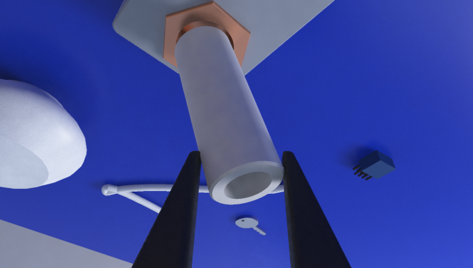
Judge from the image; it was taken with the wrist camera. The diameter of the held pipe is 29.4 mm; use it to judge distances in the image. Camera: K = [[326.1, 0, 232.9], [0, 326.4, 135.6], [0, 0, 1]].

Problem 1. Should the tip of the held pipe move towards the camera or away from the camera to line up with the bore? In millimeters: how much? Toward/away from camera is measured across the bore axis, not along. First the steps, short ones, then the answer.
Tip at (202, 51), bore at (205, 47)
Gap along the axis ≈ 6.1 mm
Pushed straight in, it lands at (203, 44)
Its miss has a component of 2.7 px towards the camera
Scale that way ≈ 1.6 px/mm
Offset = 2.7 / 1.6 = 1.7 mm
So: away, 1.7 mm

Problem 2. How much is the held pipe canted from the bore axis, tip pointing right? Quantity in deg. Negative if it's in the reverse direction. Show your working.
Tip at (202, 51)
50 mm back along its center line: (227, 122)
If it were straight, that would be at (193, 121)
The difference has a component of 33.7 px right
At about 2.36 px/mm, that's 33.7 / 2.36 = 14.3 mm
Its tail end leans asin(14.3 / 50) = 17° that way, so its tip points left
So: -17

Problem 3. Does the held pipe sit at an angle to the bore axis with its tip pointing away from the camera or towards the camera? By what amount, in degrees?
0°
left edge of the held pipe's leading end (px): (174, 51)
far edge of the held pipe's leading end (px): (199, 73)
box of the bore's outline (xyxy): [176, 20, 233, 70]
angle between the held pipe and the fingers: 16°
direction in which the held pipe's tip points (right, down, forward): [-0.26, -0.77, 0.58]
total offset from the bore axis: 1.9 mm
